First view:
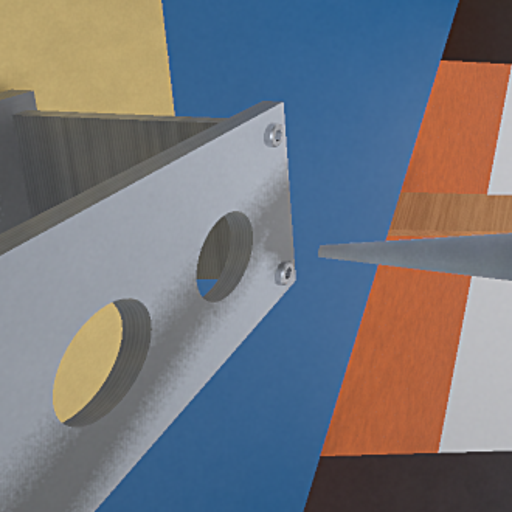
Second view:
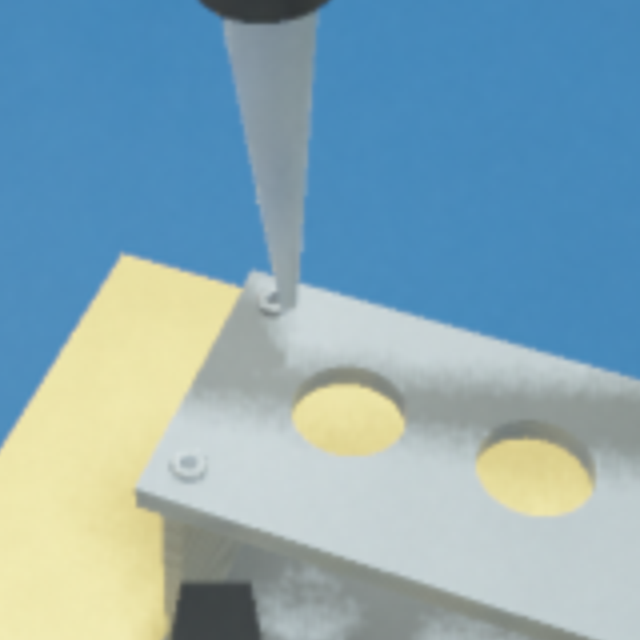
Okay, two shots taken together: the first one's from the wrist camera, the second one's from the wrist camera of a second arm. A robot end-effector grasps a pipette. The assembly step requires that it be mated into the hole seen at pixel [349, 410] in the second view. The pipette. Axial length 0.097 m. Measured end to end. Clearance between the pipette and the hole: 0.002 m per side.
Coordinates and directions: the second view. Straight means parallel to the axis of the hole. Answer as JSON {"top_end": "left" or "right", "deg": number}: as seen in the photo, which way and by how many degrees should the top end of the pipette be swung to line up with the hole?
{"top_end": "right", "deg": 5}

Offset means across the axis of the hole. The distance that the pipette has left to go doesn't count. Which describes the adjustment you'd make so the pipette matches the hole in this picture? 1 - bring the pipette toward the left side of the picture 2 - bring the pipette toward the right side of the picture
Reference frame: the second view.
2

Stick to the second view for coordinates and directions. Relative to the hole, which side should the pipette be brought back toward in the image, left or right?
Right

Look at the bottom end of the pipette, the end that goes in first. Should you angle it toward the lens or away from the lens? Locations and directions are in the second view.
away

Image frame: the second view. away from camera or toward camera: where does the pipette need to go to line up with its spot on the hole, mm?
toward camera, 8.9 mm
